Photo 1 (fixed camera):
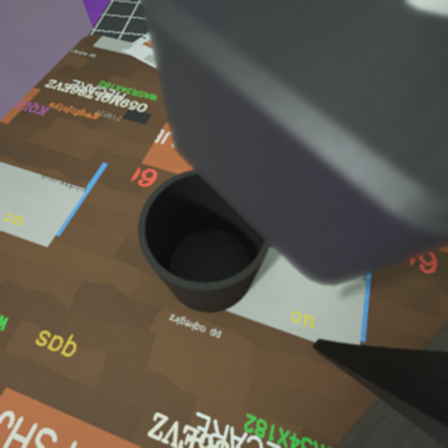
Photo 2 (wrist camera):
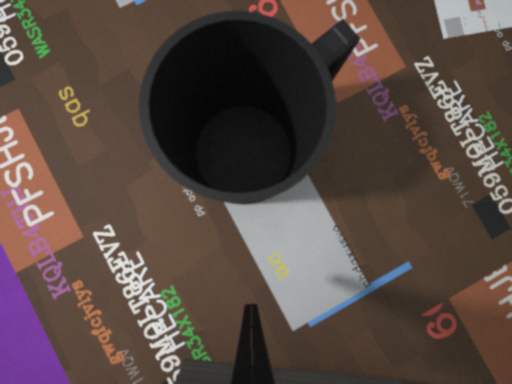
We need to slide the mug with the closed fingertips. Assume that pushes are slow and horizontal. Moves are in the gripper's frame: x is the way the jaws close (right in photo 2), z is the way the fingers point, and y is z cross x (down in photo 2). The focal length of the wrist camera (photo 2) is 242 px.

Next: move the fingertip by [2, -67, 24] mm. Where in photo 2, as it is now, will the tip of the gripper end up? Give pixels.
[251, 158]

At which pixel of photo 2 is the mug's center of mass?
[250, 132]

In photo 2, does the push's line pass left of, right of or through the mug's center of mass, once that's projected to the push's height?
Through it

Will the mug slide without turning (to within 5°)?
Yes
